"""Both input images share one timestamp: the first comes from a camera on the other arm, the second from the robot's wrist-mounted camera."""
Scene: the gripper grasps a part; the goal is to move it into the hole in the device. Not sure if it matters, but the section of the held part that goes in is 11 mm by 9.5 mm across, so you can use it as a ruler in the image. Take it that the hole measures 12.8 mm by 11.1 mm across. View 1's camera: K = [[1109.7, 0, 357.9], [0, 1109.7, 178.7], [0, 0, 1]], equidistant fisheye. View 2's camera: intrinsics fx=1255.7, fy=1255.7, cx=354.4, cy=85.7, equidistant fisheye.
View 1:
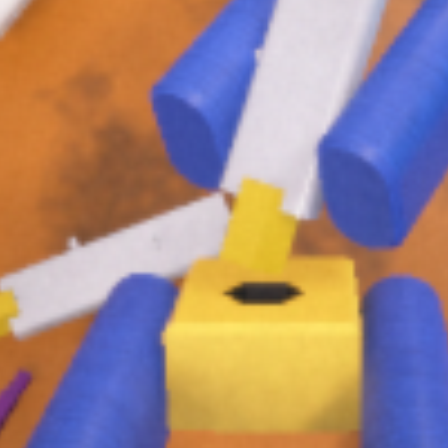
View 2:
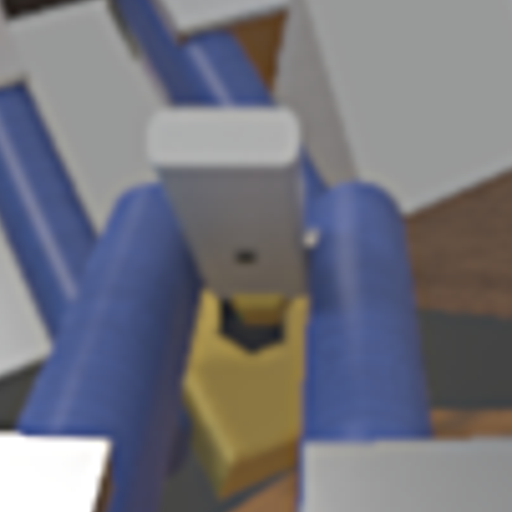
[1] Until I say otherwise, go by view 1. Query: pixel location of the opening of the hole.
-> [263, 292]
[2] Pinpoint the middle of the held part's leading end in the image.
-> [250, 263]
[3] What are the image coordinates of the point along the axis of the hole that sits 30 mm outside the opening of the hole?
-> [261, 94]
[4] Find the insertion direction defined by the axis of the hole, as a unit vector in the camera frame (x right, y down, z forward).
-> [-0.01, 0.98, 0.20]
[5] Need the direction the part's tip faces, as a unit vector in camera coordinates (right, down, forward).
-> [-0.30, 0.95, 0.04]
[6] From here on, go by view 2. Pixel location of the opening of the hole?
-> [252, 320]
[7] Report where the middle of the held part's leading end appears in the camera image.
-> [263, 294]
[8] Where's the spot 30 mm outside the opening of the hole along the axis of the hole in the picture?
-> [281, 219]
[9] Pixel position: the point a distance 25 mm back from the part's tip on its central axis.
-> [251, 250]
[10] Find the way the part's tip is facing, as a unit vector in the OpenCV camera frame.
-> [-0.01, 0.40, 0.92]
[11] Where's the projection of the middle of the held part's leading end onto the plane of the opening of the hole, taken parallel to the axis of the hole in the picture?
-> [258, 309]
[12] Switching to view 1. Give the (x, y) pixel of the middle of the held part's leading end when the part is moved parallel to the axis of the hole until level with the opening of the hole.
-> [250, 295]
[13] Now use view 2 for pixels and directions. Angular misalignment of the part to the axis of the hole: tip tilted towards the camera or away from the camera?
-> Away
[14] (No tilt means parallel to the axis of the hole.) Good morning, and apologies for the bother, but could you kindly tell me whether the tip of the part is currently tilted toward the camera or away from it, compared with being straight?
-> Away
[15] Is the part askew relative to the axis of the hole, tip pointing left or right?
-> Right
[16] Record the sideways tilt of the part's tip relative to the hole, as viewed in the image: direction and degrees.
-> Right, 7°
